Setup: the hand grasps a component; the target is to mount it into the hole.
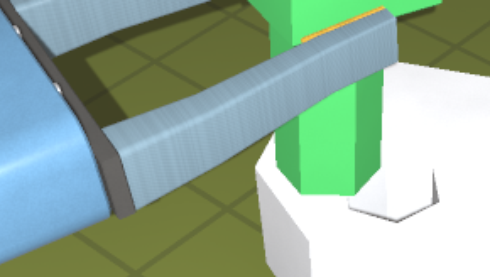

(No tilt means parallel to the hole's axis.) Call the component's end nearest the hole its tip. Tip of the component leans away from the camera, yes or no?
No
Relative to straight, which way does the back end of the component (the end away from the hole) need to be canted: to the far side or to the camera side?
Camera side
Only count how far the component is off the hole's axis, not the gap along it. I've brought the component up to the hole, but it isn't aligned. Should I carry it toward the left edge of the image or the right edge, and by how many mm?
The right edge, 24 mm
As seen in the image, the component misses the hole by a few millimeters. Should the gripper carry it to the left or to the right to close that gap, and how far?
To the right, 24 mm
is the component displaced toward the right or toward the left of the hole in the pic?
toward the left
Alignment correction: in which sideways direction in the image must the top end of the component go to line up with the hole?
Left
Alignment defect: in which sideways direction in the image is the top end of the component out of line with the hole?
Right
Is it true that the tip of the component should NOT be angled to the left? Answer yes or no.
yes
